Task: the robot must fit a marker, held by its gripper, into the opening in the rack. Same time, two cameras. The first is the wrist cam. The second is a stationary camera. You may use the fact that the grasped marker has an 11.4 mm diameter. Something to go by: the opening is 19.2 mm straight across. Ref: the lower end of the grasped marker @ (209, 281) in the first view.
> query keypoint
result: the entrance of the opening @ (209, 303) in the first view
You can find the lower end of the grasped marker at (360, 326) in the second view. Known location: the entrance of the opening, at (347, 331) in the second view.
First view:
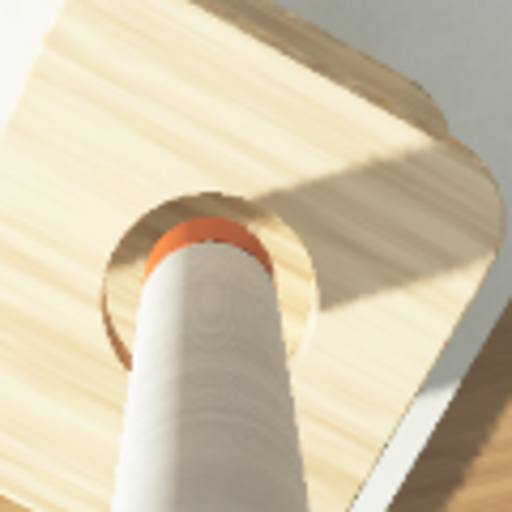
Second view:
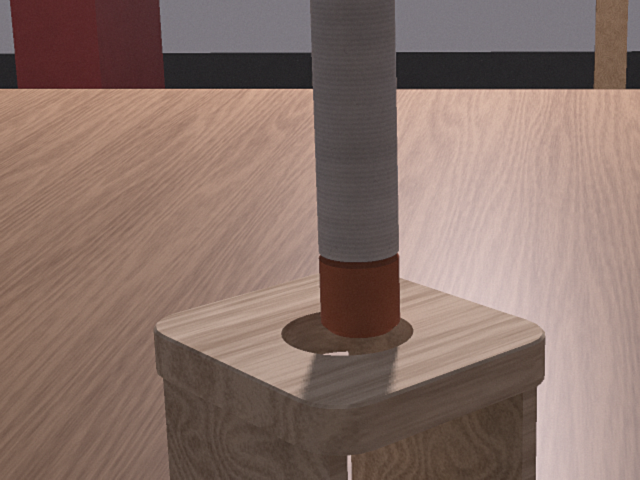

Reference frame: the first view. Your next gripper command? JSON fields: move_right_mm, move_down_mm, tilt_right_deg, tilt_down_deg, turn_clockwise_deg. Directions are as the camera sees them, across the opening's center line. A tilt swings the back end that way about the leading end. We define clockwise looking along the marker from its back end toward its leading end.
{"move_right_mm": 0.0, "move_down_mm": 2.2, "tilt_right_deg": 0, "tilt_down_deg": 0, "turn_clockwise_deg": 0}
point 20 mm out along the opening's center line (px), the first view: (208, 361)
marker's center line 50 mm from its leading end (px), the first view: (210, 454)
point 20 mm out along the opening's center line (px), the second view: (343, 197)
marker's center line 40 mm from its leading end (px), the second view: (353, 49)
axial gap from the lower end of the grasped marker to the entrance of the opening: 1 mm
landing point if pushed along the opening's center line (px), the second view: (360, 333)
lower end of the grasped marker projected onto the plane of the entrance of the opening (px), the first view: (209, 278)
